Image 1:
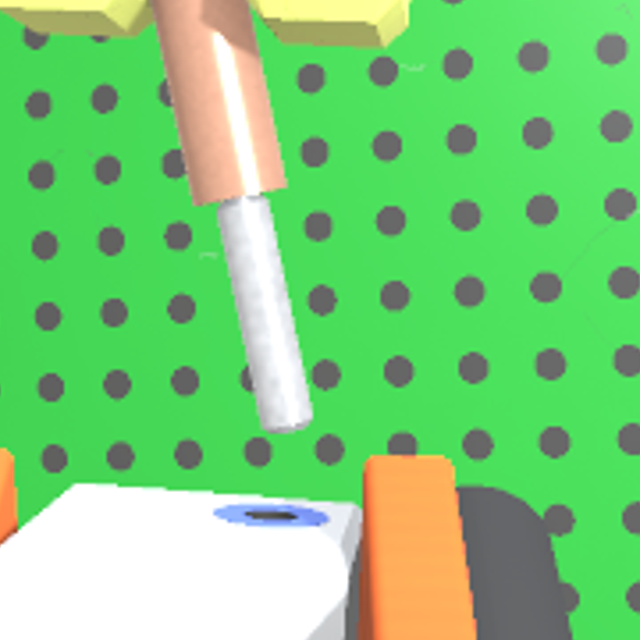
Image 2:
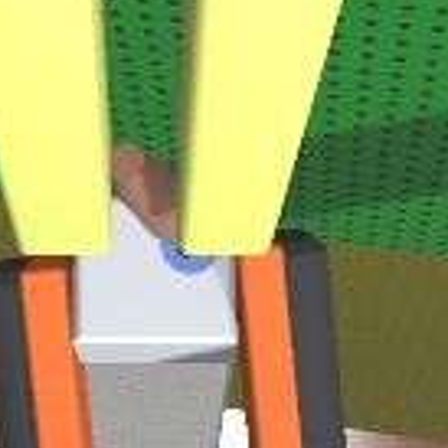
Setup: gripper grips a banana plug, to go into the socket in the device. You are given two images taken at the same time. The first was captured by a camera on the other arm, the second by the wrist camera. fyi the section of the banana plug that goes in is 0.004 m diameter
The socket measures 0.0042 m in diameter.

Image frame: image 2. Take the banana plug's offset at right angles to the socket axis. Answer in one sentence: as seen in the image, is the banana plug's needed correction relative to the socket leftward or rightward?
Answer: Its needed correction is leftward.
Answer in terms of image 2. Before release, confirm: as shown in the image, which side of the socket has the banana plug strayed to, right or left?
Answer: Right
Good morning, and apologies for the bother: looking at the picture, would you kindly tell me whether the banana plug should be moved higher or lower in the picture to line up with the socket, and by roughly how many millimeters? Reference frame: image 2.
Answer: Higher, by 2.5 mm
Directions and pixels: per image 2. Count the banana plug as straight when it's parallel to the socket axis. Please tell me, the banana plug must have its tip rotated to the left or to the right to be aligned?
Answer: To the left.
